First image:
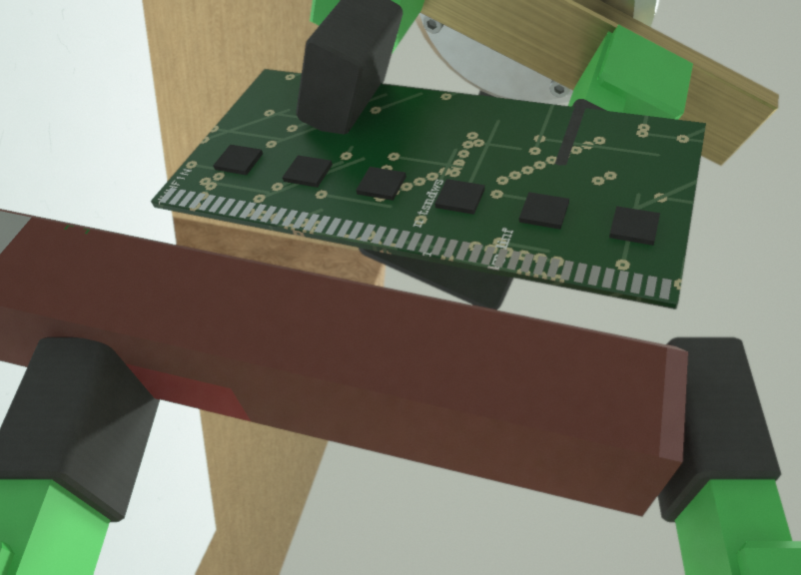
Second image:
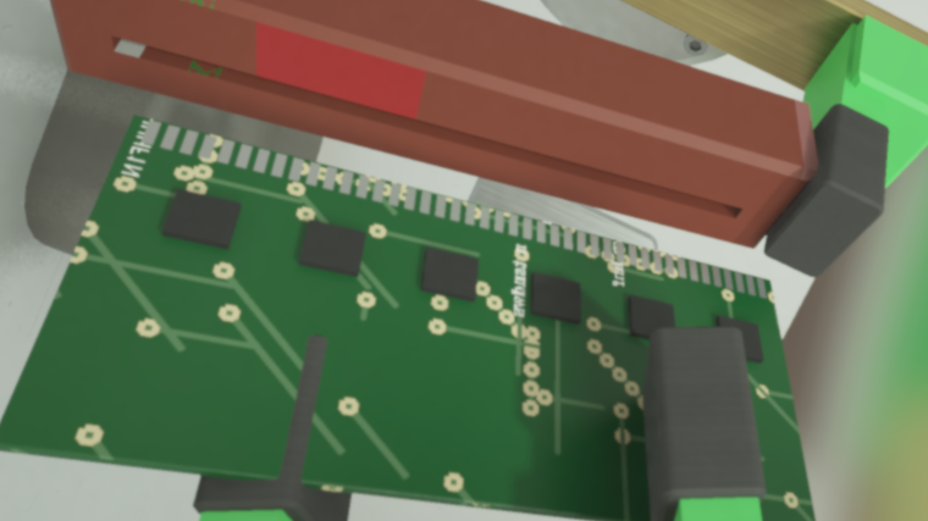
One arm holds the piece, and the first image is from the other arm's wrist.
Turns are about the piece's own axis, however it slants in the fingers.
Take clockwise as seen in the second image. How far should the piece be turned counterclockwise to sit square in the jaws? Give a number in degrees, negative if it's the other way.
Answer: 24
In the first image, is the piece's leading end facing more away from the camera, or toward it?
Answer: toward
